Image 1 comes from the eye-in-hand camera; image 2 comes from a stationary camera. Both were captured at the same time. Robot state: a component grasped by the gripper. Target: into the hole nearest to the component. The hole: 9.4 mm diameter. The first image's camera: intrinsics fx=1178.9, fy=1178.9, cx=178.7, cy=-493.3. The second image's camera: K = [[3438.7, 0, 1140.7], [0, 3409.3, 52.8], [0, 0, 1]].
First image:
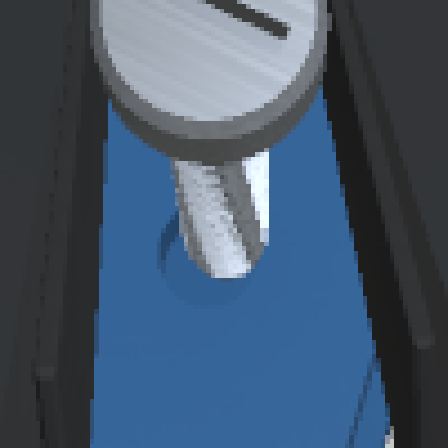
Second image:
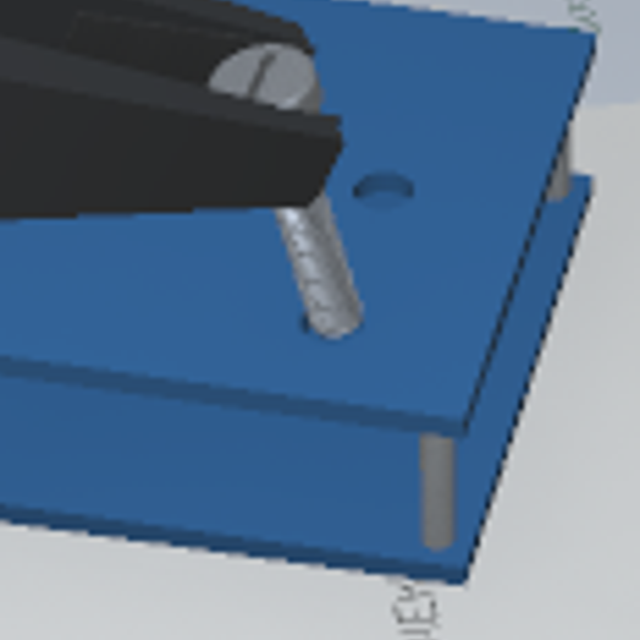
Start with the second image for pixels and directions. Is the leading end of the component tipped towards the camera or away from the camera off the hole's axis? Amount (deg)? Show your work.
If it were straight, the component would be seen about 47° from end-on
It's seen about 44° from end-on
Its top leans 47 - 44 = 3° towards the camera, so its leading end points away from the camera
So: 3 degrees away
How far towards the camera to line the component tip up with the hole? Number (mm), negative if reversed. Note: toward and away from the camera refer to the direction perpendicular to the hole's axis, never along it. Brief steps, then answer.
The second image: leading end at (337, 319), hole at (331, 322)
The first image: leading end at (225, 232), hole at (208, 252)
Let g be the gap along the axis, d the offset away from the second image's camera, and s the offset to the right in the second image
s ≈ 0.9 mm
In the second image it looks 0.5 mm out along the axis: 0.73 g + 0.68 d = 0.5
In the first image it looks 1.9 mm across the axis (right is positive): -0.96 d + 0.28 s = 1.9
Solving: g = 2.3 mm, d = -1.7 mm
So: -1.7
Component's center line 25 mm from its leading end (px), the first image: (218, 144)
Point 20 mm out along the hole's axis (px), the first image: (190, 139)
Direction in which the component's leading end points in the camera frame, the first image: [0.05, 0.71, 0.70]
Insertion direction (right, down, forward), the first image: [0.09, 0.83, 0.55]
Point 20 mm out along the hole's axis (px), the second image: (327, 224)
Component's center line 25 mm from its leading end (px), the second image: (301, 206)
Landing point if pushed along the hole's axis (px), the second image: (337, 329)
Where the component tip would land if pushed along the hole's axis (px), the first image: (226, 243)
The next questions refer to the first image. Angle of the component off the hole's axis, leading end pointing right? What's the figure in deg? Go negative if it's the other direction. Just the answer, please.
-1
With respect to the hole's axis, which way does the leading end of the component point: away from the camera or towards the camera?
Away
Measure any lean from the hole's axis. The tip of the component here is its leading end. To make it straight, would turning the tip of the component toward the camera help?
Yes
